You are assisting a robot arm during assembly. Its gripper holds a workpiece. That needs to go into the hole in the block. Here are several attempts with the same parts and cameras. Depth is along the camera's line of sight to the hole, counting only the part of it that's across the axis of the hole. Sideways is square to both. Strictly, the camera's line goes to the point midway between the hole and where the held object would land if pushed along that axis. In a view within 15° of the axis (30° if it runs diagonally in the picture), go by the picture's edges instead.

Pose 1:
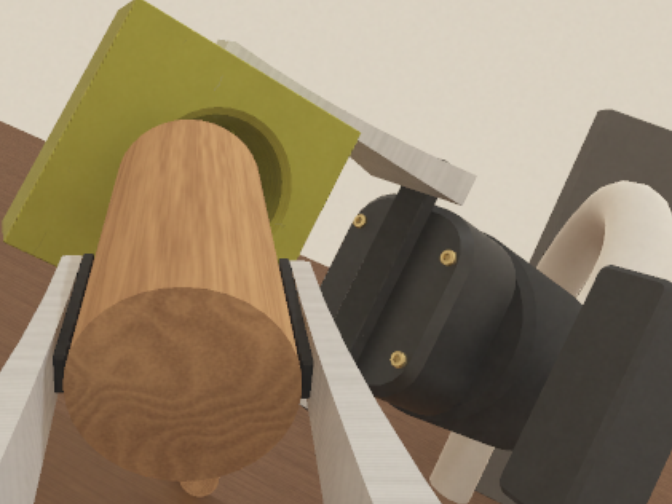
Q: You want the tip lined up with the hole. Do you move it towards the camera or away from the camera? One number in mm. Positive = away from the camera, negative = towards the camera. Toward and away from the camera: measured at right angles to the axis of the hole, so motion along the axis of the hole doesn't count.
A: 10.2

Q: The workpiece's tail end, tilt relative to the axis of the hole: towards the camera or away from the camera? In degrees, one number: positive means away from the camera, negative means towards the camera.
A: -7.7
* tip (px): (188,187)
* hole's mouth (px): (218,186)
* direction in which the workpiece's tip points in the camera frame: [-0.01, -0.35, 0.94]
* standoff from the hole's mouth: 11.6 mm

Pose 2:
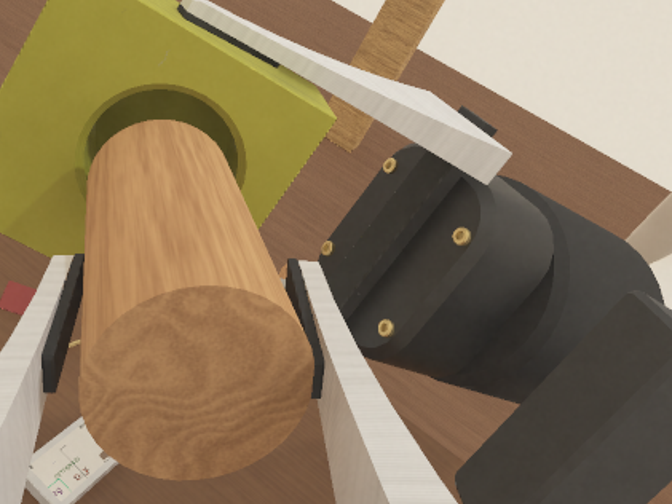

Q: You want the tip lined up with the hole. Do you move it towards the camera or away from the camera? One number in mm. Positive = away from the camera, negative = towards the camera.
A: -3.1
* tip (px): (159,187)
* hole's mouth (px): (160,166)
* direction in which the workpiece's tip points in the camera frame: [-0.14, -0.35, 0.93]
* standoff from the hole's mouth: 4.5 mm

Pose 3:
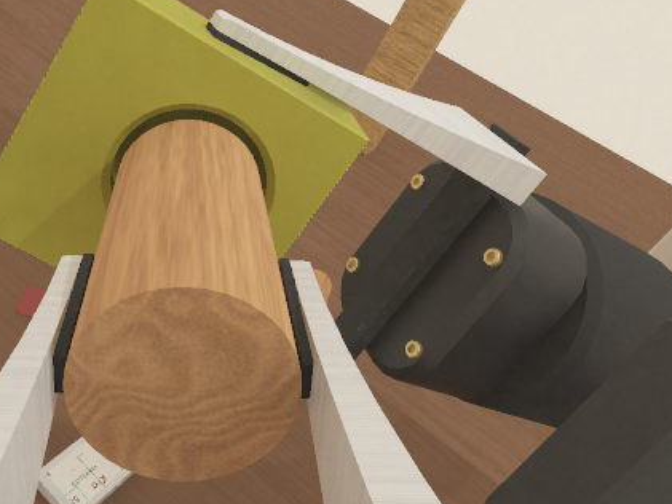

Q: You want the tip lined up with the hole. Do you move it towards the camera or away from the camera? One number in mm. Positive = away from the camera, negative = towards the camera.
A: 0.0

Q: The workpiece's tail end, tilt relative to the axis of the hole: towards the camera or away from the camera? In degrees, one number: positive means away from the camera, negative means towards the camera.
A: 0.0

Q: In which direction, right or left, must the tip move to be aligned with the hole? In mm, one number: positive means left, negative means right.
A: 0.0
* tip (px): (188,187)
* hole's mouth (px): (188,186)
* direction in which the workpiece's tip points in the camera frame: [-0.01, -0.35, 0.94]
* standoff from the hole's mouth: 0.4 mm

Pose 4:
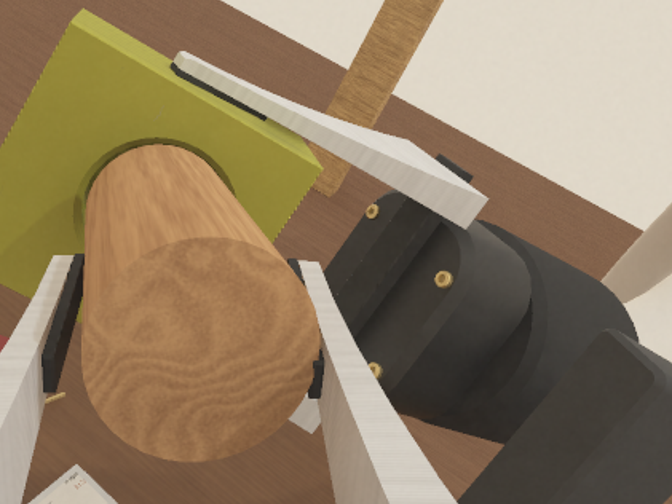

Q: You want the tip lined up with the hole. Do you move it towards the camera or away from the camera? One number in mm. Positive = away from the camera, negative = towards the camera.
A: 3.5

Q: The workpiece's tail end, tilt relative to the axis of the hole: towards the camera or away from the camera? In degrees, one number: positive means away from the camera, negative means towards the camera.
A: -6.4

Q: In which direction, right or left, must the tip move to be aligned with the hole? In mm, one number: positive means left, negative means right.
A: 0.3
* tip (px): (157,214)
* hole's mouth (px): (156,216)
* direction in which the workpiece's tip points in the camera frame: [-0.16, -0.18, 0.97]
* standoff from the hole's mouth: 7.4 mm

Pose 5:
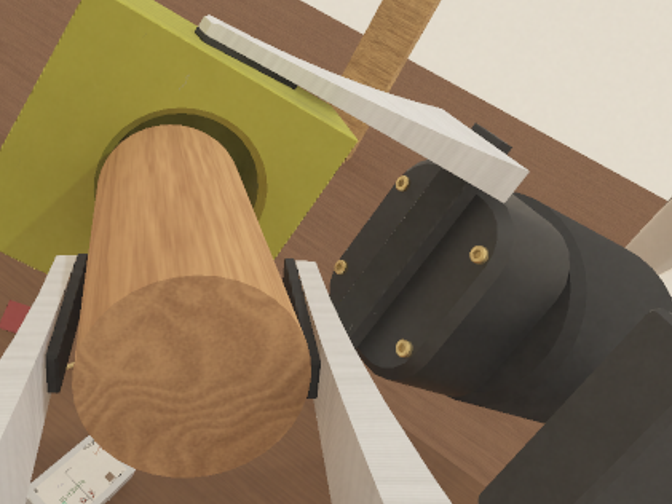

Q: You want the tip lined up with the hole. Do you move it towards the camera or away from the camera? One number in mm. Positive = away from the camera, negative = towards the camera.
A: -0.1

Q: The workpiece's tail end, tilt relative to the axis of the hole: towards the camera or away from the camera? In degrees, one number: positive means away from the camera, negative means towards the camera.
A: -1.2

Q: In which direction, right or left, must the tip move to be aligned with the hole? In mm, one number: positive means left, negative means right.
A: -2.5
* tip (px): (169,193)
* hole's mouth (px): (181,190)
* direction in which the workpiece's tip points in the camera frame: [-0.09, -0.31, 0.94]
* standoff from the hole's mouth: 0.9 mm

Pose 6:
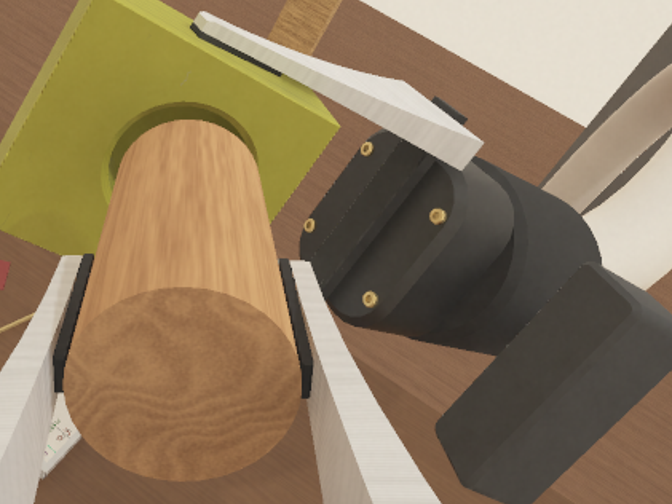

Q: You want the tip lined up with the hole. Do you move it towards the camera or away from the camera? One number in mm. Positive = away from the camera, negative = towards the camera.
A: 4.5

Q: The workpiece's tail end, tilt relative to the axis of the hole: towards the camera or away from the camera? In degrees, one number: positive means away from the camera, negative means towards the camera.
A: -5.9

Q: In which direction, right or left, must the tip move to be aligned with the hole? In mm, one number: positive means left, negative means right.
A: 1.0
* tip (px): (188,187)
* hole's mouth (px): (180,175)
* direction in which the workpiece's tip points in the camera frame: [-0.01, -0.35, 0.94]
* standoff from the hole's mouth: 14.5 mm

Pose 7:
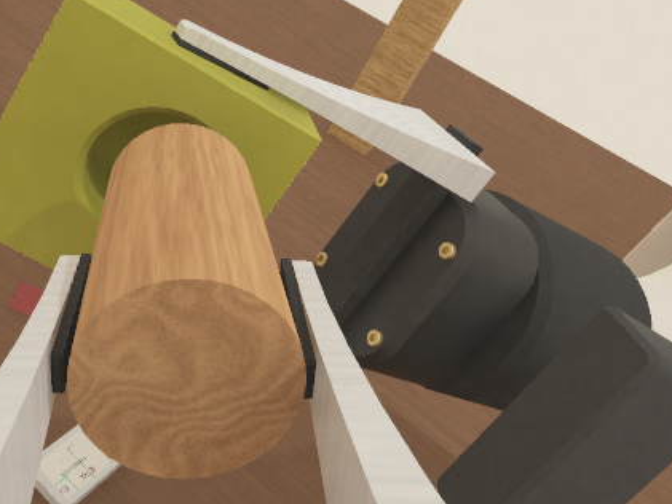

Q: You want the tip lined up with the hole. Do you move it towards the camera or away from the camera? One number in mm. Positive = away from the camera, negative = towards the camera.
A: 3.8

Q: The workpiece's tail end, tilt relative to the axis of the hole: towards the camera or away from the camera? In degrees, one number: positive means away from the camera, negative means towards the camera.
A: -1.8

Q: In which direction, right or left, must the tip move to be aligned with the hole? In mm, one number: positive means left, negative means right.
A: 5.8
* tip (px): (180,191)
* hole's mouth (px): (154,184)
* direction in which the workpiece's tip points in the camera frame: [-0.04, -0.32, 0.94]
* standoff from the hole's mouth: 11.2 mm

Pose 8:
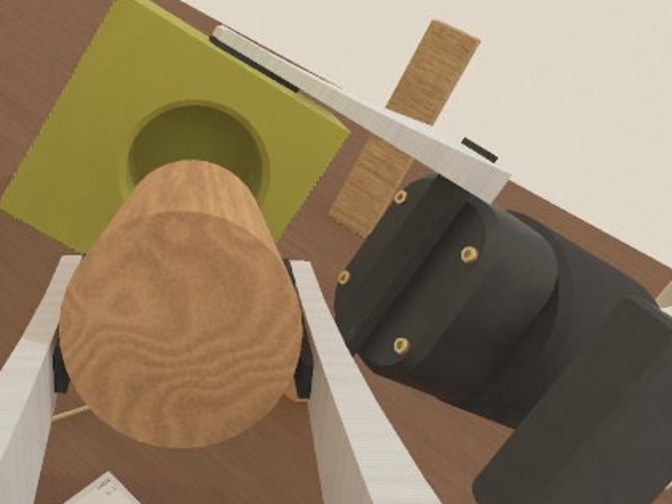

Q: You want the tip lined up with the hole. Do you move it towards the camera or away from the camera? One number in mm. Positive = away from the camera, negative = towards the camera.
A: -6.5

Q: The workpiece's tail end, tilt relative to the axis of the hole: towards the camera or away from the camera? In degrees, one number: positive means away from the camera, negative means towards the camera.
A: -8.9

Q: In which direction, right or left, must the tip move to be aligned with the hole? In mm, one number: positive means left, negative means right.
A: -0.6
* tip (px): (191,230)
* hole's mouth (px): (194,174)
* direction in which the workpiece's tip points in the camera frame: [0.00, -0.08, 1.00]
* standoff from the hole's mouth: 21.6 mm
